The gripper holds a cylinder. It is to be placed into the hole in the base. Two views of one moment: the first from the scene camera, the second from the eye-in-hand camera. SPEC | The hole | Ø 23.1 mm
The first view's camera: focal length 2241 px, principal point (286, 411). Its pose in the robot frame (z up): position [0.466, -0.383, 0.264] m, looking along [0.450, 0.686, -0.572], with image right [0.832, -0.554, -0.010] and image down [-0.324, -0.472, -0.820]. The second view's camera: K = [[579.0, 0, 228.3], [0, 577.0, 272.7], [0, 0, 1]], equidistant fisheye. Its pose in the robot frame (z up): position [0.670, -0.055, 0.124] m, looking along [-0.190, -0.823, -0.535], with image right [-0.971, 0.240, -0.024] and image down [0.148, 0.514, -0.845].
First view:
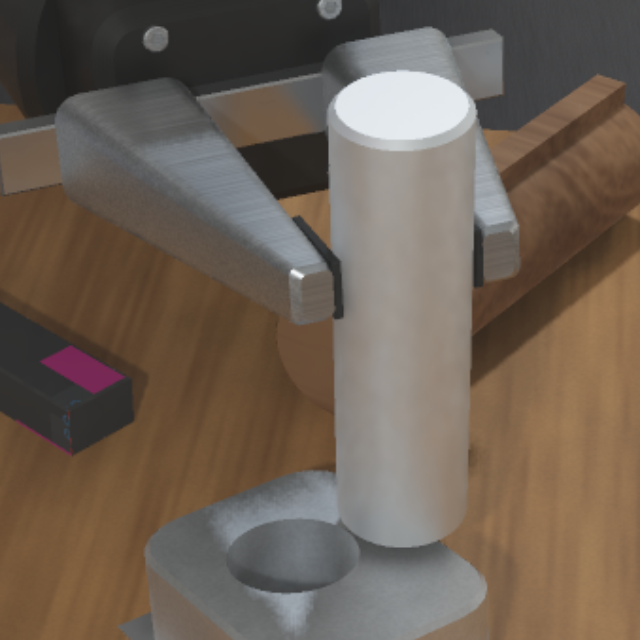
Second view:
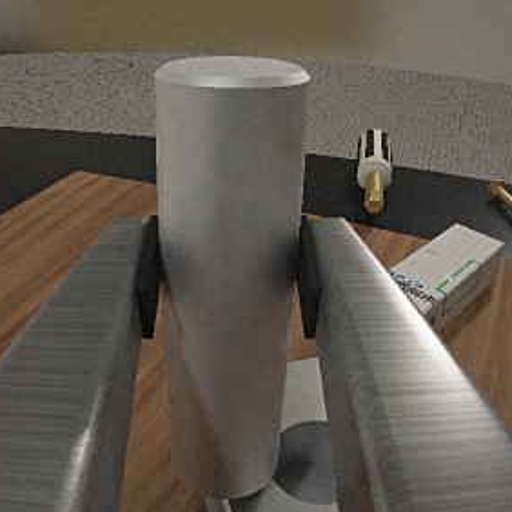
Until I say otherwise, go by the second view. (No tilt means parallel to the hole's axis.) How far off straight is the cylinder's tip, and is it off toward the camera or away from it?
9°, toward the camera

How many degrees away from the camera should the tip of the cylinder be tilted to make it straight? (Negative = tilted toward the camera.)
9°

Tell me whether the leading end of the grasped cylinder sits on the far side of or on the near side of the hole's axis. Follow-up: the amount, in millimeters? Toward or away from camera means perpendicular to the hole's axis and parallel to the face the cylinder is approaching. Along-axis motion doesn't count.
Near side, 4.5 mm

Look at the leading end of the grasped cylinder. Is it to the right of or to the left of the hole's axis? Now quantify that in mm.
Left, 20.8 mm
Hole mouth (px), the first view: (292, 555)
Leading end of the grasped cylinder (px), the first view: (402, 509)
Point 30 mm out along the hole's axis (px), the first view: (281, 404)
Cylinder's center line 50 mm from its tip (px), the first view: (402, 275)
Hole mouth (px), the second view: (319, 460)
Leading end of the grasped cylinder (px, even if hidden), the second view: (224, 462)
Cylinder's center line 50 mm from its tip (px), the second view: (228, 257)
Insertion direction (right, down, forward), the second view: [0.00, 0.79, 0.62]
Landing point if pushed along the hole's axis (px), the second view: (224, 468)
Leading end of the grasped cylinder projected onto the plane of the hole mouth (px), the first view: (402, 521)

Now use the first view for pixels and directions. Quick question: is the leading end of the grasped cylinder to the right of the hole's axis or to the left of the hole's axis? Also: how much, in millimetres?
Right, 19.5 mm
